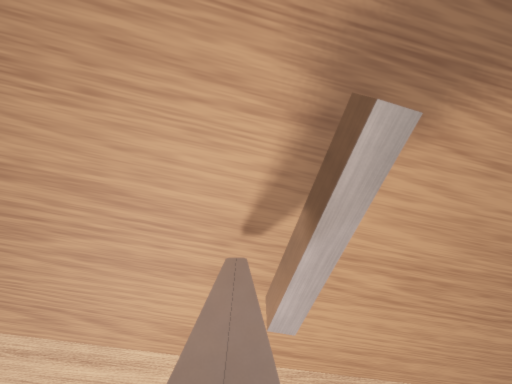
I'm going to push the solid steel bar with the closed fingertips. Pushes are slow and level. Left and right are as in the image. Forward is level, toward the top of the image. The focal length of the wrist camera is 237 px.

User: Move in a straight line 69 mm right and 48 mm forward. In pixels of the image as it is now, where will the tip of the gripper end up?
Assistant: [355, 195]

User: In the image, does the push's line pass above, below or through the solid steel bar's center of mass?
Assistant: Above it

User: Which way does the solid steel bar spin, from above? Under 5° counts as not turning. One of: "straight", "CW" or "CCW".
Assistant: CW
